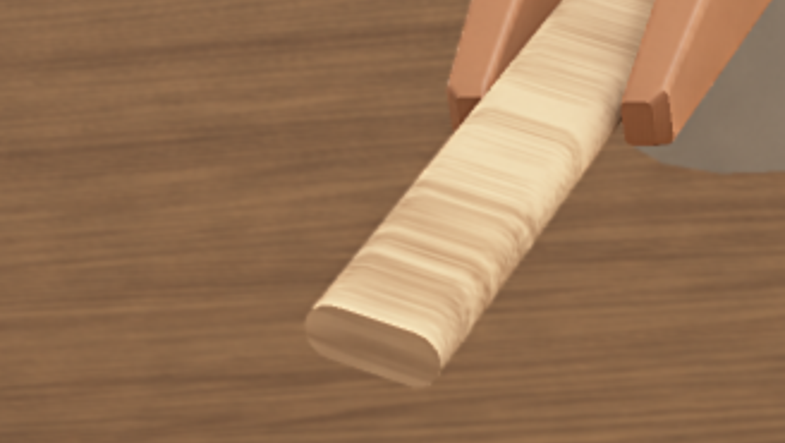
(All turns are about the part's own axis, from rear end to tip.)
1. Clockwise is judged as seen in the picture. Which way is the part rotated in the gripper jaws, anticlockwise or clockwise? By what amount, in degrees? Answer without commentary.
14.5° clockwise
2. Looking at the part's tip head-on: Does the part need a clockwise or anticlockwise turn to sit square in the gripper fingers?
anticlockwise
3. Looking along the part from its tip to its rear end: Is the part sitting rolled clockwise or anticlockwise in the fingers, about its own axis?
clockwise
